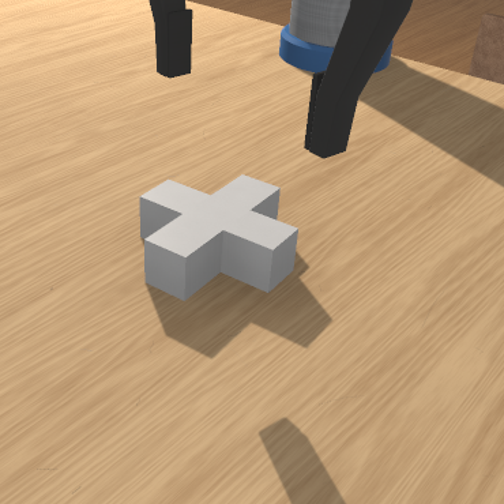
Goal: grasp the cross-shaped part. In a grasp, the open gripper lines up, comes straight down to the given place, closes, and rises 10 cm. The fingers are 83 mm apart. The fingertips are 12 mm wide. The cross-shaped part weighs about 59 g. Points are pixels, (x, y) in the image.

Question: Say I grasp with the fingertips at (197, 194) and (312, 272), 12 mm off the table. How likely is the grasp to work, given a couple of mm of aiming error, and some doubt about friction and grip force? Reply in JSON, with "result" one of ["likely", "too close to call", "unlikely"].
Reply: {"result": "likely"}
